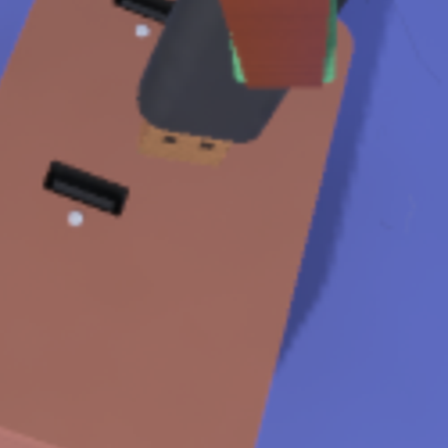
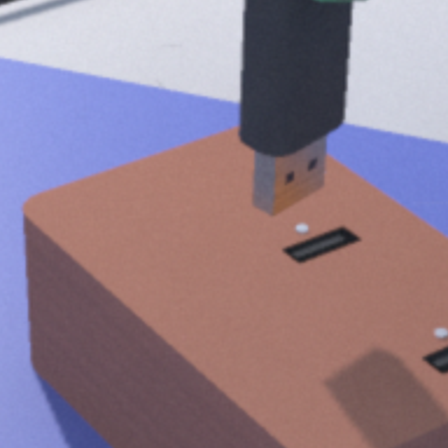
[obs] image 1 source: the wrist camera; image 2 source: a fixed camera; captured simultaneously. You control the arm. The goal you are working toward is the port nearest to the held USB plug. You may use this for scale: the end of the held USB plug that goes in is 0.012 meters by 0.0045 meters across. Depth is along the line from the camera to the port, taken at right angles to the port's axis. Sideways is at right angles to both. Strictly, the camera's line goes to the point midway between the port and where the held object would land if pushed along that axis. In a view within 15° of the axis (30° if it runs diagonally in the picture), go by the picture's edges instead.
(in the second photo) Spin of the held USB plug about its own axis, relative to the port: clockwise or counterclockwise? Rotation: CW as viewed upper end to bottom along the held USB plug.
counterclockwise

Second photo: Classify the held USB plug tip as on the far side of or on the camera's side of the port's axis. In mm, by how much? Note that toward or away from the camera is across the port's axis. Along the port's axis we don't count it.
9.6 mm to the camera's side

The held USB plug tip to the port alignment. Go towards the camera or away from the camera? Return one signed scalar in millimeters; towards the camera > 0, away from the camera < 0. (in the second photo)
-9.6

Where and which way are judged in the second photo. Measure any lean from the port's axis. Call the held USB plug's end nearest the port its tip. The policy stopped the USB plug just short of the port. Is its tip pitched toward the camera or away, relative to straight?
Its tip is pitched away from the camera.

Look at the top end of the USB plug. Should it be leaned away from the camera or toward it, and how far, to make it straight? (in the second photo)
Away from the camera, 2 degrees
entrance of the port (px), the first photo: (86, 188)
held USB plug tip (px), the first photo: (178, 147)
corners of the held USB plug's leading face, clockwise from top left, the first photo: (139, 126), (219, 140), (218, 167), (137, 154)
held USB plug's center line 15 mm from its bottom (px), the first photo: (206, 96)
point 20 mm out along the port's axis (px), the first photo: (111, 131)
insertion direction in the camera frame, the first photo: [-0.34, 0.50, 0.80]
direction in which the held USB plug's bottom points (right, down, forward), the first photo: [-0.35, 0.54, 0.77]
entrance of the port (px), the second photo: (321, 244)
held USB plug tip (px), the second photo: (288, 196)
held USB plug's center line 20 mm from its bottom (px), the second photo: (294, 83)
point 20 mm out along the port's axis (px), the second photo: (324, 135)
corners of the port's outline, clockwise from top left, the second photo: (280, 249), (343, 225), (363, 239), (299, 264)
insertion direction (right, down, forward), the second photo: [0.00, 0.87, 0.48]
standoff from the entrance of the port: 14.6 mm
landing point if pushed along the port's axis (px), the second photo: (286, 276)
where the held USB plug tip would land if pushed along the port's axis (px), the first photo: (156, 187)
